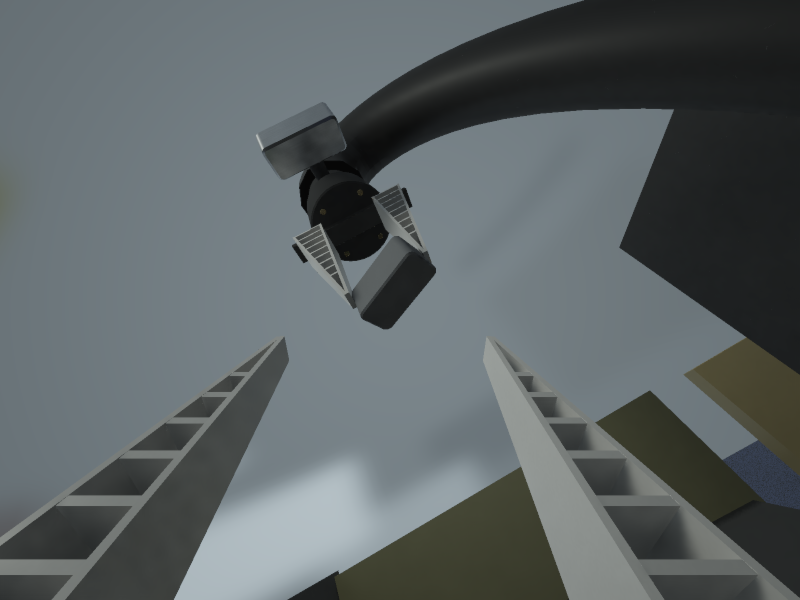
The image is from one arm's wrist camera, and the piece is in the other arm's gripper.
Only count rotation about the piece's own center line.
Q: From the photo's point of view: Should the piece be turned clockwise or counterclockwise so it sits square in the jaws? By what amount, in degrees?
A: clockwise, 28°
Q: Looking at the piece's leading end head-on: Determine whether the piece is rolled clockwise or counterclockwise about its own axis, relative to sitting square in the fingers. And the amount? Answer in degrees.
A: counterclockwise, 28°
